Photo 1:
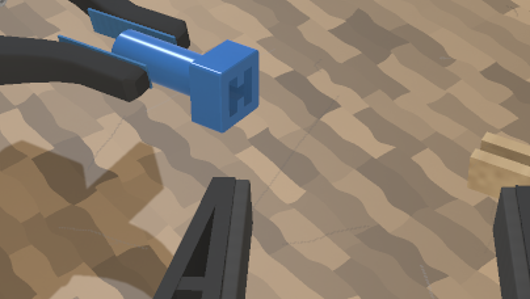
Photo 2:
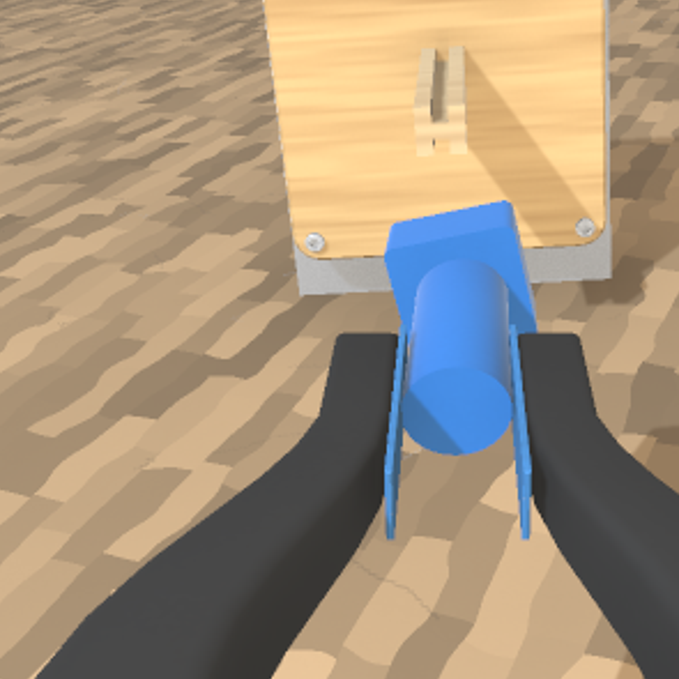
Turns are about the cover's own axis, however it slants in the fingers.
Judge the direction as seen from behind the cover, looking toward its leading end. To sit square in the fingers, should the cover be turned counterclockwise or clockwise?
clockwise

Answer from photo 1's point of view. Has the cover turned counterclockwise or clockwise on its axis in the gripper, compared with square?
clockwise

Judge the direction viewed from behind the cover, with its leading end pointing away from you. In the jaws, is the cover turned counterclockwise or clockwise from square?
counterclockwise
